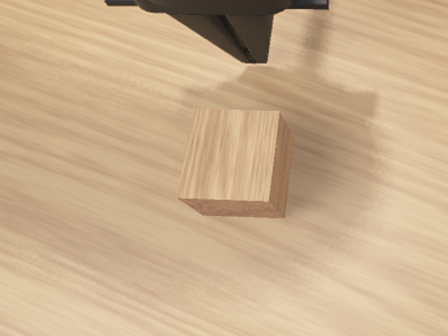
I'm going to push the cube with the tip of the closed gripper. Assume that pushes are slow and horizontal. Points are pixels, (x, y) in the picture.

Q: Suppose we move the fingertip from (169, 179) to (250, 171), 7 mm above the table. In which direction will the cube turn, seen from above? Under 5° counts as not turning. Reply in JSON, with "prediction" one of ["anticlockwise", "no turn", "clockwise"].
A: {"prediction": "no turn"}
